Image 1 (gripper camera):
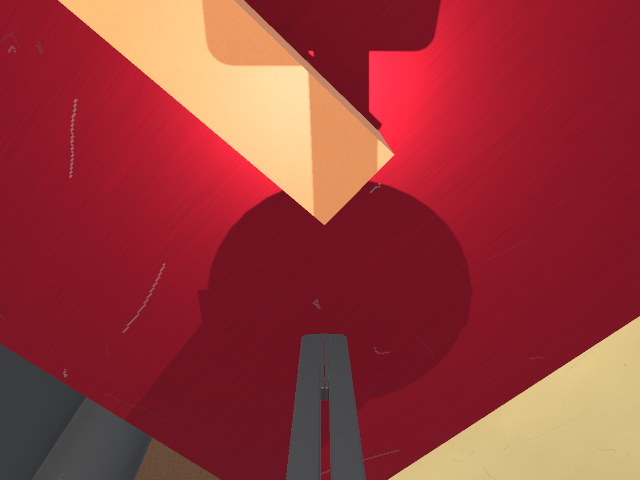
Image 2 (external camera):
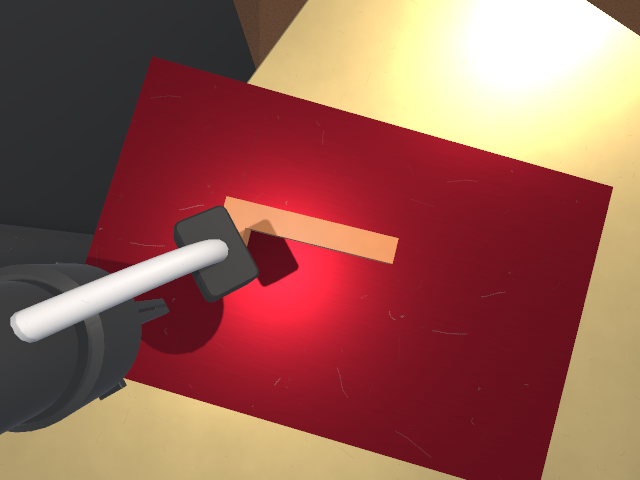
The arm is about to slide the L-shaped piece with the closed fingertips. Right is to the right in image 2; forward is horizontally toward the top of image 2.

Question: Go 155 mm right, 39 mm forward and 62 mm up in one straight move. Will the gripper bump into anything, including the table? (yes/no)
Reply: no
